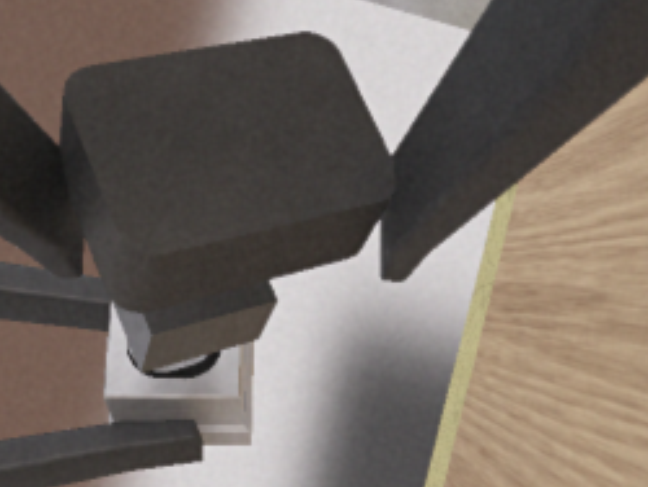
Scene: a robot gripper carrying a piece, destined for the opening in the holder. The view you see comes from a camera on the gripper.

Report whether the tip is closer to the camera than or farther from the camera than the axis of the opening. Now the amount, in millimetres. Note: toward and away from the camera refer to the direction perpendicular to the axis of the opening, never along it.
Closer, 2.9 mm

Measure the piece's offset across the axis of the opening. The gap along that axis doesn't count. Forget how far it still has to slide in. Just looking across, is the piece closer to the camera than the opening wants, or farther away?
closer

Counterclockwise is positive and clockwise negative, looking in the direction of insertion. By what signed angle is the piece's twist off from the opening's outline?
+23°

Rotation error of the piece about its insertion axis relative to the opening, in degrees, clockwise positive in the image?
-23

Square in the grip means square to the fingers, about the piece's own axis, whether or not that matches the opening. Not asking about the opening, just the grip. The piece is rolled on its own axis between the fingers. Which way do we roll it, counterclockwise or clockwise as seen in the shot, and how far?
Clockwise, 23°

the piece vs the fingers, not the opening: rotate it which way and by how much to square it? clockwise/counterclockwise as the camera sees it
clockwise, 23°

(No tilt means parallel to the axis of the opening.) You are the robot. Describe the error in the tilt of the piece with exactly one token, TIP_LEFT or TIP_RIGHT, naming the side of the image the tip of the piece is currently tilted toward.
TIP_LEFT
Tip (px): (170, 340)
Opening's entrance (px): (174, 344)
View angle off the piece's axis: 26°
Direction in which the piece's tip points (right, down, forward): [-0.30, 0.40, 0.86]
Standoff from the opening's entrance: 8.5 mm
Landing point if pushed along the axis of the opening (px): (174, 358)
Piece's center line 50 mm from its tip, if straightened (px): (138, 207)
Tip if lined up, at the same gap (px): (170, 327)
